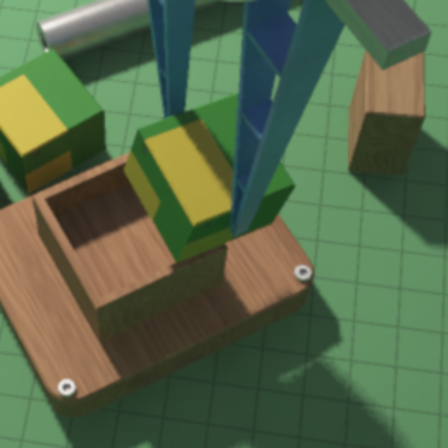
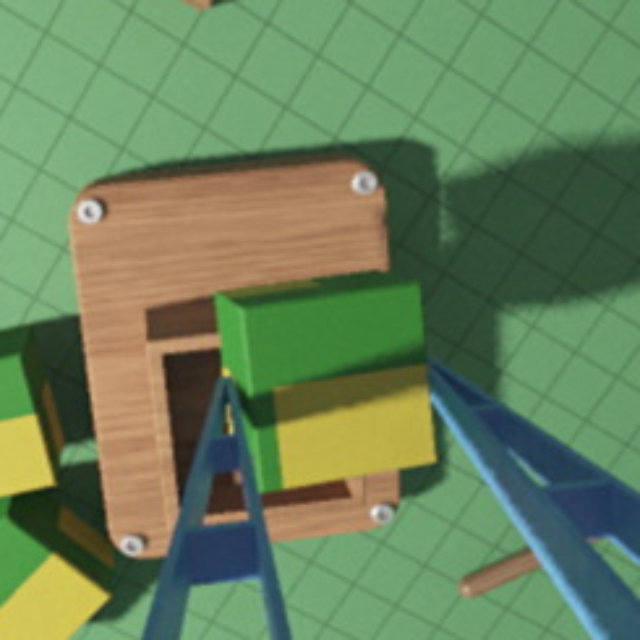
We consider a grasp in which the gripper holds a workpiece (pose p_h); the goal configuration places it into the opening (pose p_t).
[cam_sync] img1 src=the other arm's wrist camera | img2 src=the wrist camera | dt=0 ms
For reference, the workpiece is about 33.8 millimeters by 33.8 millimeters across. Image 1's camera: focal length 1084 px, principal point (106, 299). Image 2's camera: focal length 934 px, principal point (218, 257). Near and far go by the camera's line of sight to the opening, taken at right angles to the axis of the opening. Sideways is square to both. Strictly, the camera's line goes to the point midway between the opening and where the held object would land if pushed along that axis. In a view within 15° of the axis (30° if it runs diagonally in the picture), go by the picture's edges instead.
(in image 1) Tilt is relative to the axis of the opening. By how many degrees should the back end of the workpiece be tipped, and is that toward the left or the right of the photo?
10.6°, toward the left.
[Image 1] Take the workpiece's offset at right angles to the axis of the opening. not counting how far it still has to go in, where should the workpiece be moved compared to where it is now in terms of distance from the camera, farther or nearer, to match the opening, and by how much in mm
nearer, 1.7 mm
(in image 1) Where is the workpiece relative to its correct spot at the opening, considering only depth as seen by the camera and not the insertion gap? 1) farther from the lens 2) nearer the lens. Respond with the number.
1
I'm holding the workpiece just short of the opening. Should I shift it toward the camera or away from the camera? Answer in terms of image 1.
I should shift it toward the camera.
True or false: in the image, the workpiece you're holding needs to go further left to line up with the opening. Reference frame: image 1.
True
